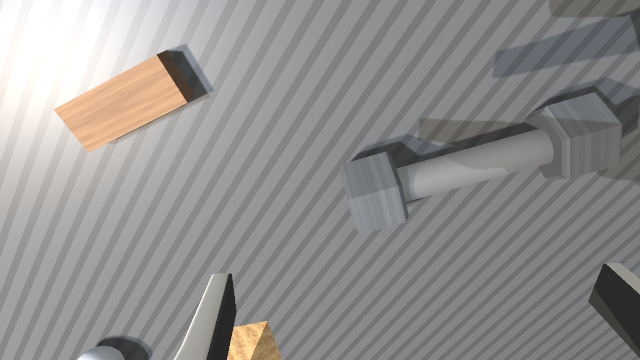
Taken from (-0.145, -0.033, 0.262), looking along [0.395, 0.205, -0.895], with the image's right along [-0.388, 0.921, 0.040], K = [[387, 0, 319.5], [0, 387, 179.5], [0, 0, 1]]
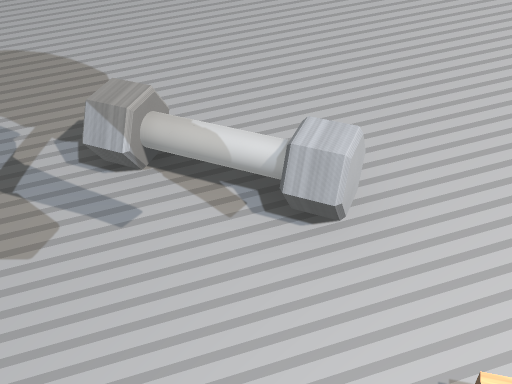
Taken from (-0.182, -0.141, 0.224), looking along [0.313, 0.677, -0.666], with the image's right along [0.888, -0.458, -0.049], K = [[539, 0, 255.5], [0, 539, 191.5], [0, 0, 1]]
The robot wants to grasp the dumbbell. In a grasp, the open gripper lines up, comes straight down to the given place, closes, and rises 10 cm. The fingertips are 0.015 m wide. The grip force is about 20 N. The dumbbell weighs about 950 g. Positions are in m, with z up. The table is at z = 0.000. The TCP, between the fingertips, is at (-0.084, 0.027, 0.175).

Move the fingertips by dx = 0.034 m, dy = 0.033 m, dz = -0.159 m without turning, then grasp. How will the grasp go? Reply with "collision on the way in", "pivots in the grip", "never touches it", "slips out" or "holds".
collision on the way in
